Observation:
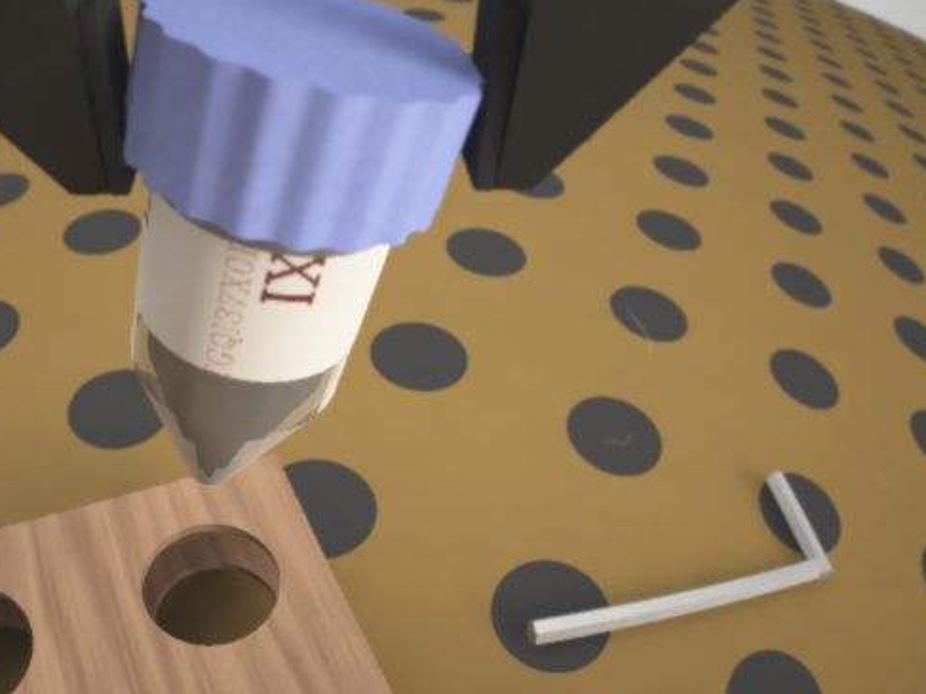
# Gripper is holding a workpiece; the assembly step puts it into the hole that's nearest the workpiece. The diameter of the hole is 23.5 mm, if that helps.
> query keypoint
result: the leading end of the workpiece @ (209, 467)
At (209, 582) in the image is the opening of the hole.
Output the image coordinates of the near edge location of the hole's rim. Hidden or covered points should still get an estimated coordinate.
(219, 645)
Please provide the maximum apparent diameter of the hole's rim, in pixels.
140 px
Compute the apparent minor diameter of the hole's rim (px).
121 px
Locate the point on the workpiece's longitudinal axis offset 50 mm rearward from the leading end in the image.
(295, 108)
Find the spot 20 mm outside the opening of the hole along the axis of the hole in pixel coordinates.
(199, 517)
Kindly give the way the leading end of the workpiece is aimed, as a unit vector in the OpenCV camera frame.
[-0.23, 0.71, 0.66]
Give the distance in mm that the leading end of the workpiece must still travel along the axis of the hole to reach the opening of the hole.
33.6 mm
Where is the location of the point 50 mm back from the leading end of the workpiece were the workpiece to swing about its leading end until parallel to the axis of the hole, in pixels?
(174, 100)
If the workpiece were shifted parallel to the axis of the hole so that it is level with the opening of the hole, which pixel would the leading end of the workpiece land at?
(225, 587)
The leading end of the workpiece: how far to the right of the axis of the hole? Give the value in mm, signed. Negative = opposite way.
+2.4
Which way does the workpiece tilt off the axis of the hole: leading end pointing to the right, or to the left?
left
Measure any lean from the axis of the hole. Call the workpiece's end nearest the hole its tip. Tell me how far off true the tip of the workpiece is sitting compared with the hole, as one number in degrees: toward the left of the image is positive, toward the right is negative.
12°
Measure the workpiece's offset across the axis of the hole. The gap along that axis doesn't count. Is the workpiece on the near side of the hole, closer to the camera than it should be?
Yes
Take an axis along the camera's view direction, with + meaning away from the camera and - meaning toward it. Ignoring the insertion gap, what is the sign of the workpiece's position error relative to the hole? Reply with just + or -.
-
